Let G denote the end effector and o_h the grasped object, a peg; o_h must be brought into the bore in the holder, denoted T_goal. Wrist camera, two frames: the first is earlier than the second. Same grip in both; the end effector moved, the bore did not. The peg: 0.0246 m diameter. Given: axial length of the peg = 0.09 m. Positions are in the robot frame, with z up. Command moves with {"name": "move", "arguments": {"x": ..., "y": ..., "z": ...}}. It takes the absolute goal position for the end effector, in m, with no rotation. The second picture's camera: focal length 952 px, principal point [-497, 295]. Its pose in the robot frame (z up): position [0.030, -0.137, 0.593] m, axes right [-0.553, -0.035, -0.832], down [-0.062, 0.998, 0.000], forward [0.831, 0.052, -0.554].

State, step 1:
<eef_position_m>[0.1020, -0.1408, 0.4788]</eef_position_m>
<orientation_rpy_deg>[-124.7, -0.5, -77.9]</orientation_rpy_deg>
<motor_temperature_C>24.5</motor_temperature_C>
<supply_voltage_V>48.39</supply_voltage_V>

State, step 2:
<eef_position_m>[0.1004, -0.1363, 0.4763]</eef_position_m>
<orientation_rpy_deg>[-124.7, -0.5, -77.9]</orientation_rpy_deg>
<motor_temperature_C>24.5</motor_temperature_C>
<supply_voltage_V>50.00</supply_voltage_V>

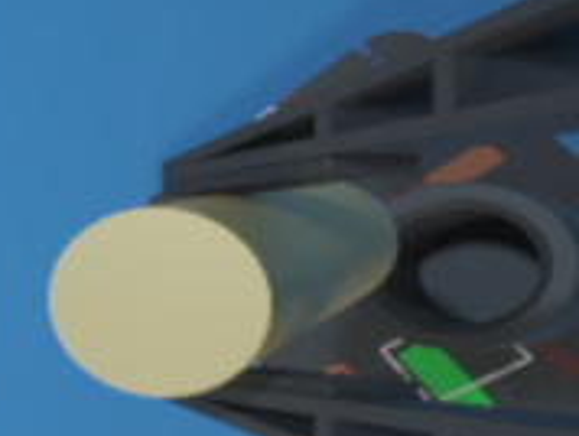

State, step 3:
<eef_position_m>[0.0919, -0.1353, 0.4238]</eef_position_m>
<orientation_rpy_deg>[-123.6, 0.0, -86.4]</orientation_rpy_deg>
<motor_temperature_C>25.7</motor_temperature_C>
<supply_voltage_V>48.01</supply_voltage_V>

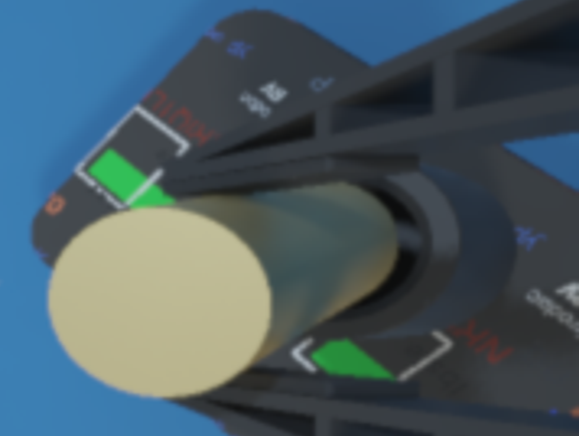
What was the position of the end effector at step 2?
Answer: [0.1004, -0.1363, 0.4763]

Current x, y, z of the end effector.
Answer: [0.0919, -0.1353, 0.4238]
